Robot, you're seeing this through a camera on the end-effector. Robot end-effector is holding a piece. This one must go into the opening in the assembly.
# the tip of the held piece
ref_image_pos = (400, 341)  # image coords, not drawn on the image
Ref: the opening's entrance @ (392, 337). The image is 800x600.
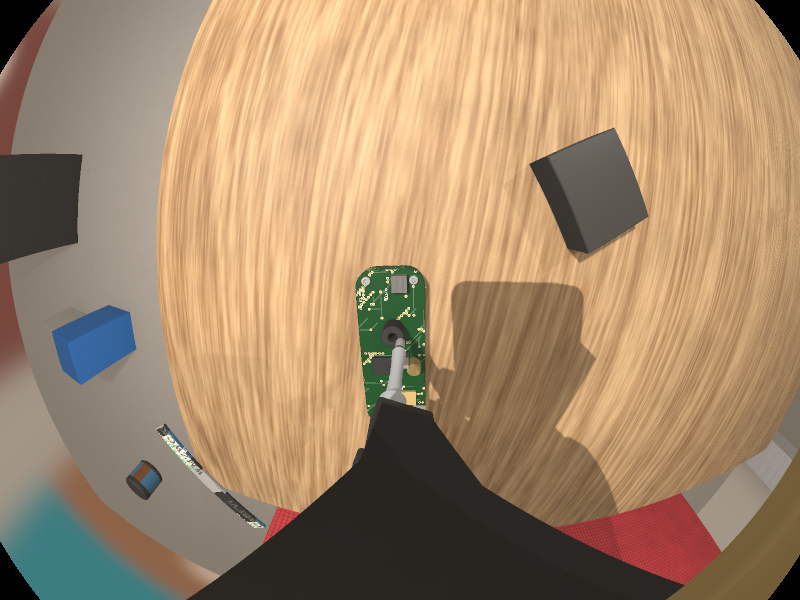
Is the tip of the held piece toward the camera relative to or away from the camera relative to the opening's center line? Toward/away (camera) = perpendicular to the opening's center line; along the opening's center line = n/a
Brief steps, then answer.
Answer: Tip at (400, 341), opening at (392, 337)
Gap along the axis ≈ 5.3 mm
Pushed straight in, it lands at (401, 337)
Its miss has a component of 1.5 px toward the camera
Scale that way ≈ 2.0 px/mm
Offset = 1.5 / 2.0 = 0.8 mm
Final answer: toward

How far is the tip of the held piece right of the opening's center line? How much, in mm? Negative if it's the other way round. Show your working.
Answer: Tip at (400, 341), opening at (392, 337)
Gap along the axis ≈ 5.3 mm
Pushed straight in, it lands at (401, 337)
Its miss has a component of 8.5 px right
Scale that way ≈ 2.19 px/mm
Offset = 8.5 / 2.19 = 3.9 mm
Final answer: +3.9

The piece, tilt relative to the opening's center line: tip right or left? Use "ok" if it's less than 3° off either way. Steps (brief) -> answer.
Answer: Tip at (400, 341)
30 mm back along its center line: (395, 383)
If it were straight, that would be at (397, 377)
The difference has a component of 1.4 px left
At about 2.87 px/mm, that's 1.4 / 2.87 = 0.5 mm
Its rear end leans asin(0.5 / 30) = 1° that way, so its tip points right
Final answer: ok

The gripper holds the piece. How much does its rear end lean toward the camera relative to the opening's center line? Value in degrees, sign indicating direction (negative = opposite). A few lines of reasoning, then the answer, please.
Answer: If it were straight, the piece would be seen about 24° from end-on
It's seen about 29° from end-on
Its rear end leans 29 - 24 = 5° away from the camera, so its tip points toward the camera
Final answer: -5

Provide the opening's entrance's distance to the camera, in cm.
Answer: 13.3 cm

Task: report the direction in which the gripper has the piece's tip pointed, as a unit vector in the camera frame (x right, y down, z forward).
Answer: [0.05, -0.38, 0.92]
